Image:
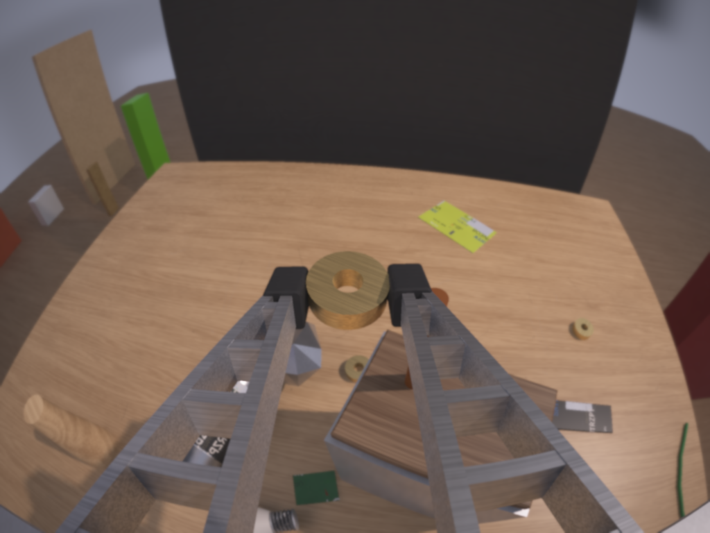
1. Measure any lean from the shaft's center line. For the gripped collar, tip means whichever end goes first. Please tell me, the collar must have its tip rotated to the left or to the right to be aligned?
To the right.

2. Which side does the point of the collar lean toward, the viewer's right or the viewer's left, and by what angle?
The viewer's left, 3°

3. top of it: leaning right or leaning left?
right

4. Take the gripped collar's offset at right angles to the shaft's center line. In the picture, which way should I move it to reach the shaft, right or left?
right
